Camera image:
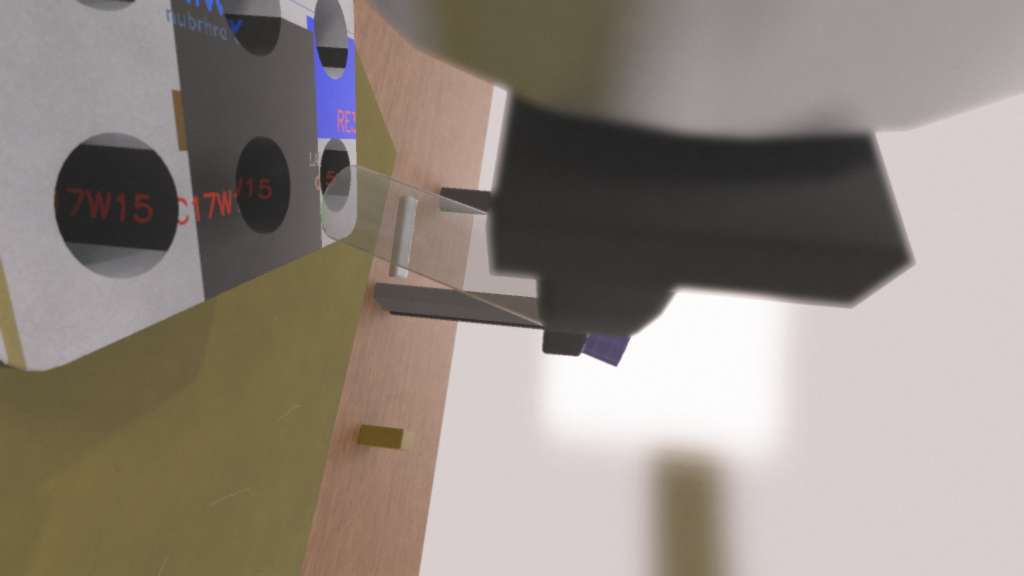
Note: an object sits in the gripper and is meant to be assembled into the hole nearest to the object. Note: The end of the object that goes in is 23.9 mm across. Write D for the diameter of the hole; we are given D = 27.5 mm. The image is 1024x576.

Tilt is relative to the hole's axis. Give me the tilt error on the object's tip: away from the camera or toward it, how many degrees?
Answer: Away from the camera, 11°

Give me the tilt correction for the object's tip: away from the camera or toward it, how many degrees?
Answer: Toward the camera, 11°

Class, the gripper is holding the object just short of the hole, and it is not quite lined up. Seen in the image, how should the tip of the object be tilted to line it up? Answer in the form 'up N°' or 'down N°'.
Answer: down 15°

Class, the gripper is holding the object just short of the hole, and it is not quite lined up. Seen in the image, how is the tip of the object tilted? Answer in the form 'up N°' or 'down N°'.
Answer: up 15°

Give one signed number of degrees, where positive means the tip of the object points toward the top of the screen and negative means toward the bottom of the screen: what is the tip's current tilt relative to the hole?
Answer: 15

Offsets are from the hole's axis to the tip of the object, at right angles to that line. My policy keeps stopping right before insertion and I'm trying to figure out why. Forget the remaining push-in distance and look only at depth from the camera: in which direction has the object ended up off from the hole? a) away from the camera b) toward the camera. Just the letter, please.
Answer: a

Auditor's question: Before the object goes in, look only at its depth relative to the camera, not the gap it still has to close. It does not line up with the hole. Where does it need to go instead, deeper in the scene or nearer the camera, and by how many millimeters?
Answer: Nearer the camera, 11.5 mm

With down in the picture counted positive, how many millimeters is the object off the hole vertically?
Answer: 2.6 mm

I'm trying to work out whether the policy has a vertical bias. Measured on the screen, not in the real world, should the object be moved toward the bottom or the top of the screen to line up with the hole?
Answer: Top
